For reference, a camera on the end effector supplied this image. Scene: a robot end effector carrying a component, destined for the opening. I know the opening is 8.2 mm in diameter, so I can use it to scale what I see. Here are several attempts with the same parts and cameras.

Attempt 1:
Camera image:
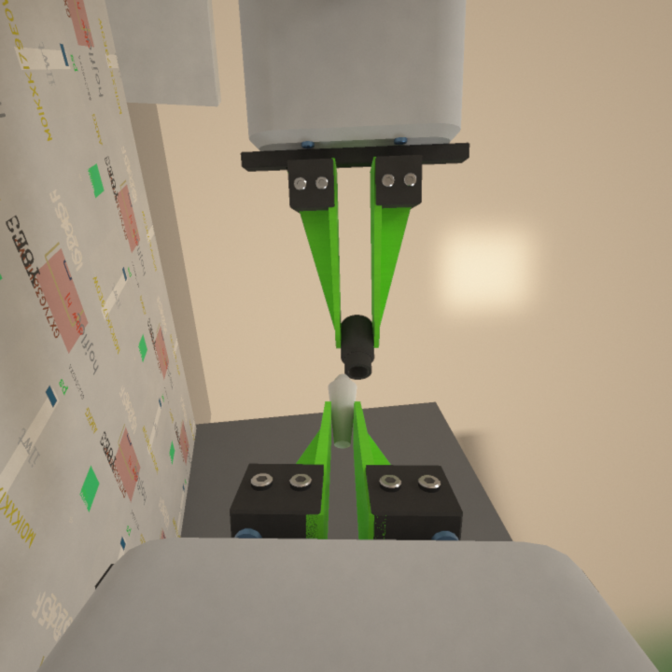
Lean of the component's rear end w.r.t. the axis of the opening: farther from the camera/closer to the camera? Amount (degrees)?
0.0°
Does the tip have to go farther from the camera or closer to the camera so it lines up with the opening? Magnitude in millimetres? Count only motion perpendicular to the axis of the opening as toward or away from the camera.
0.3 mm farther
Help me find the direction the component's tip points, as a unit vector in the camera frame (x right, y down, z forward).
[0.01, -0.76, 0.66]

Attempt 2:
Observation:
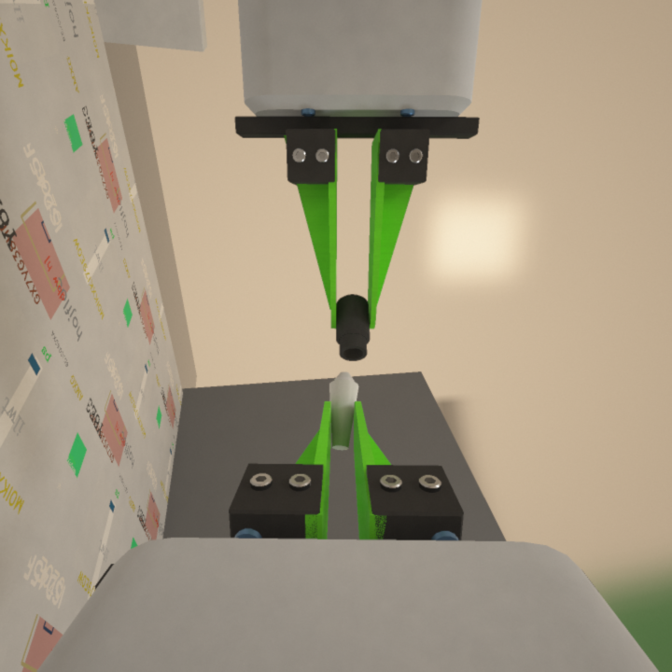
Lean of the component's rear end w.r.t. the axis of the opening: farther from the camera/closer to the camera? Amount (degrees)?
4.8° farther
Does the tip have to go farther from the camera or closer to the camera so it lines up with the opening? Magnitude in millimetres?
2.4 mm closer
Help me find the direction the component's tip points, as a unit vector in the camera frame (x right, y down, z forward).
[0.06, -0.86, 0.51]

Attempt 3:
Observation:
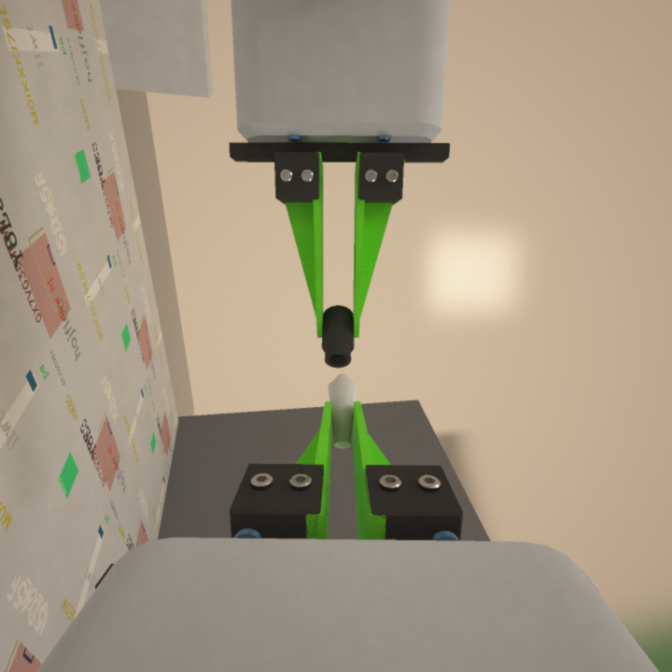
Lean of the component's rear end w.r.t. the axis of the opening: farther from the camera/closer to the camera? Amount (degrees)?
0.3° farther
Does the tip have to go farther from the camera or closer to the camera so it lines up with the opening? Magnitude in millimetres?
1.7 mm farther
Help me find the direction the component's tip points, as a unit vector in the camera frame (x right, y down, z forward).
[0.01, -0.76, 0.65]

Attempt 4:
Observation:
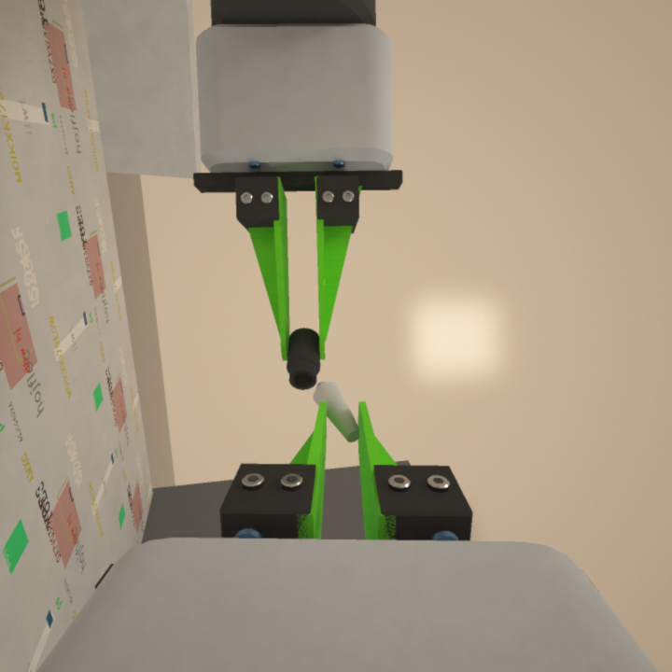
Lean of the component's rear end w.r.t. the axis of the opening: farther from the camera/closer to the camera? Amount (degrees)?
5.0° closer
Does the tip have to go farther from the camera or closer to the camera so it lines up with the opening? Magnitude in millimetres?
1.8 mm closer
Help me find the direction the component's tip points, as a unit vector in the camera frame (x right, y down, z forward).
[-0.43, -0.52, 0.74]

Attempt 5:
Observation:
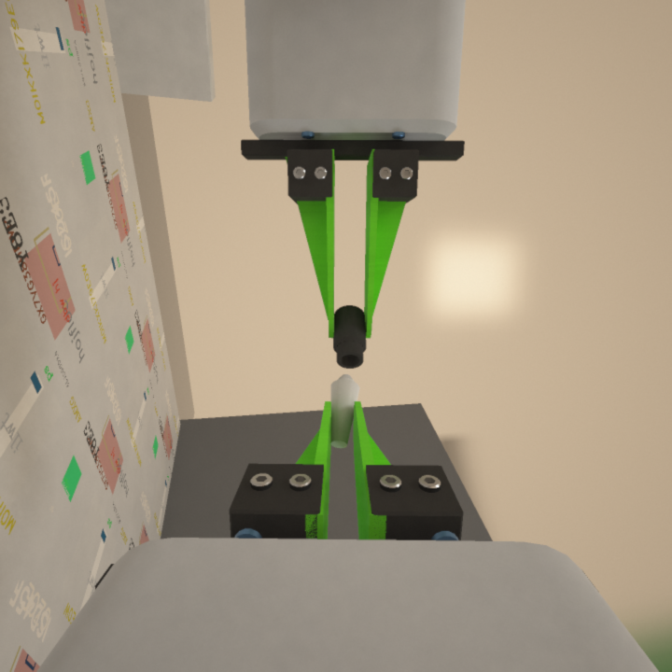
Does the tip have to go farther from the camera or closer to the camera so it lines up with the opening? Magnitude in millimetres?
0.6 mm closer
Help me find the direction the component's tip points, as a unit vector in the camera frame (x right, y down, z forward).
[0.10, -0.75, 0.65]

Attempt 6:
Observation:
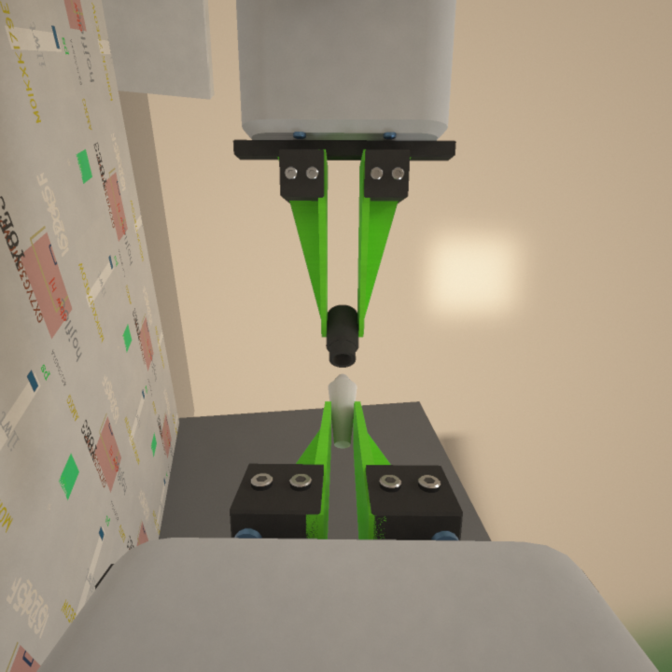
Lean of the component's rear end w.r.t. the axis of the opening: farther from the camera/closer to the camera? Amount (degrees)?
0.0°
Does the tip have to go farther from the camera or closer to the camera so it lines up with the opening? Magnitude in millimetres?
0.0 mm
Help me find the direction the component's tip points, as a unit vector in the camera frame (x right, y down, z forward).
[0.01, -0.76, 0.66]

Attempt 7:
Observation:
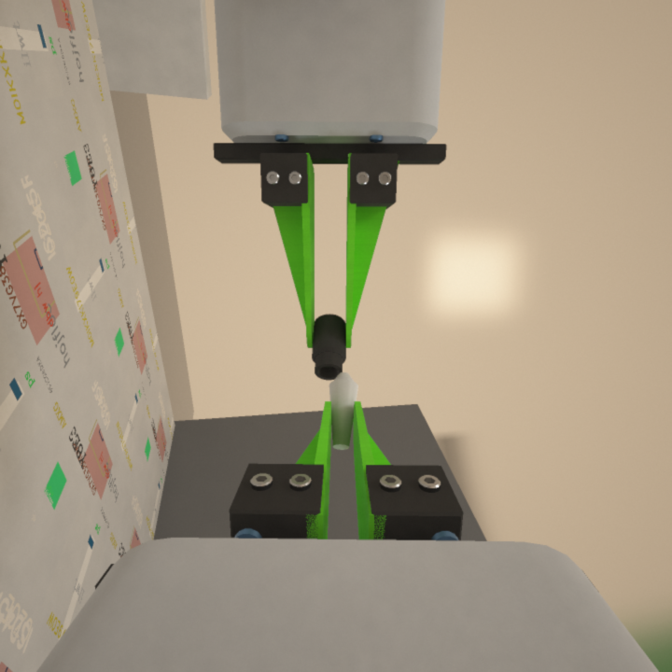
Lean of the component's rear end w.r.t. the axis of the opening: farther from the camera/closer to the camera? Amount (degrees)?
7.1° farther
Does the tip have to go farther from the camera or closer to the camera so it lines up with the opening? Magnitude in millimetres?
0.1 mm farther
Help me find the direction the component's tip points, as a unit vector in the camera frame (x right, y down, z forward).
[0.05, -0.83, 0.56]

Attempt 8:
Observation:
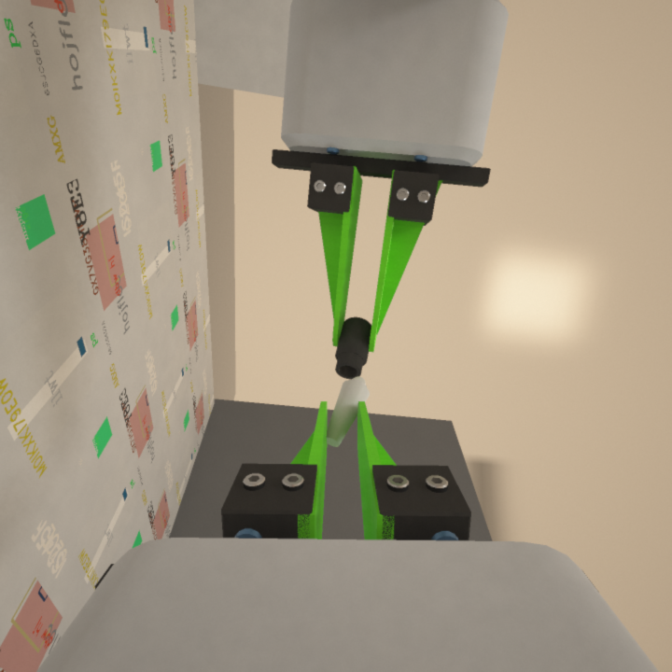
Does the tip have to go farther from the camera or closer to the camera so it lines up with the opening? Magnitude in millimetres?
6.0 mm farther
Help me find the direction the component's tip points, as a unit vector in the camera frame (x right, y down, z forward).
[0.39, -0.69, 0.61]
